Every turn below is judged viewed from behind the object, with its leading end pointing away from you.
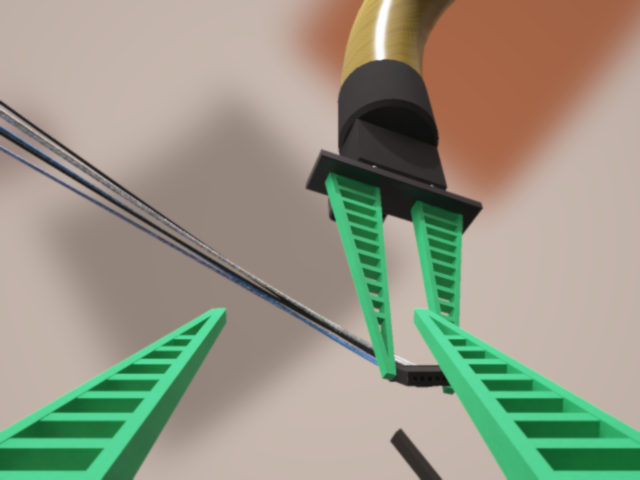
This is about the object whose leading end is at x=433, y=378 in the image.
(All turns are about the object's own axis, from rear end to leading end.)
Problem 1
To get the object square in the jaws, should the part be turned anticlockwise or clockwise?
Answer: Anticlockwise
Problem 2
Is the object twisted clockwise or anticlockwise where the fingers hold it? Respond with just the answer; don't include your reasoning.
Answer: Clockwise
